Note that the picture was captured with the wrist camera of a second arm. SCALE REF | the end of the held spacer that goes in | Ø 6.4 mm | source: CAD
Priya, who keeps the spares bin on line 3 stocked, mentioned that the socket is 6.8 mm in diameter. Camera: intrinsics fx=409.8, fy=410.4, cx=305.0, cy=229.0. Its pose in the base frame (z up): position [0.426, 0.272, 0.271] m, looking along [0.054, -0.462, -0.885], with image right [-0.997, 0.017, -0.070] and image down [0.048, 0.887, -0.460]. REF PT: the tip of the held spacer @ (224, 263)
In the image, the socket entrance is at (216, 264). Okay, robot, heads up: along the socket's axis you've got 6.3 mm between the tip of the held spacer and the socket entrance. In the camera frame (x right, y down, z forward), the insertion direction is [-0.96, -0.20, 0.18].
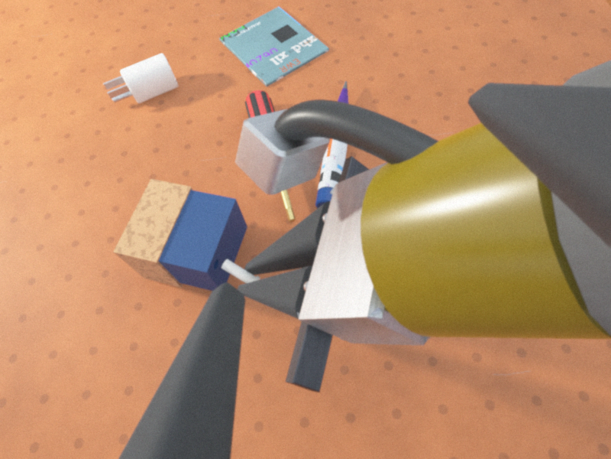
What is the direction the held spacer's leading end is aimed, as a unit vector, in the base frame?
[0.83, -0.51, 0.22]
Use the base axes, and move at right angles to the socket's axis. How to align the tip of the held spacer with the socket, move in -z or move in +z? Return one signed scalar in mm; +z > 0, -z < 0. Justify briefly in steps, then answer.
Move down in the image ≈ 1.6 mm, along [0.26, 0.91, -0.32]
Move away from the camera ≈ 3.0 mm, along [-0.09, -0.30, -0.95]
z: 1.6 × -0.32 + 3.0 × -0.95 = -3.4 mm
So: -3.4
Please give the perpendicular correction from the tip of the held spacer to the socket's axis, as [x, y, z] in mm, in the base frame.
[0.1, 0.5, -3.3]
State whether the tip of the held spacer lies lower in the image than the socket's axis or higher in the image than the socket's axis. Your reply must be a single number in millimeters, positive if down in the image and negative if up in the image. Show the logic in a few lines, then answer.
Leading end at (224, 263), socket at (216, 264)
Gap along the axis ≈ 6.3 mm
Pushed straight in, it lands at (215, 261)
Its miss has a component of 2.5 px up in the image
Scale that way ≈ 1.61 px/mm
Offset = 2.5 / 1.61 = 1.6 mm
So: -1.6
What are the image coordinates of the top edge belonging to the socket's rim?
(217, 259)
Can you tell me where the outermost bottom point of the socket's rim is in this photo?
(214, 269)
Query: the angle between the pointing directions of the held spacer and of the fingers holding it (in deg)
61 degrees
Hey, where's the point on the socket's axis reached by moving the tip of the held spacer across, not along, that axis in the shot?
(225, 266)
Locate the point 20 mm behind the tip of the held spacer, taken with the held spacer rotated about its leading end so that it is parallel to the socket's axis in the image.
(254, 270)
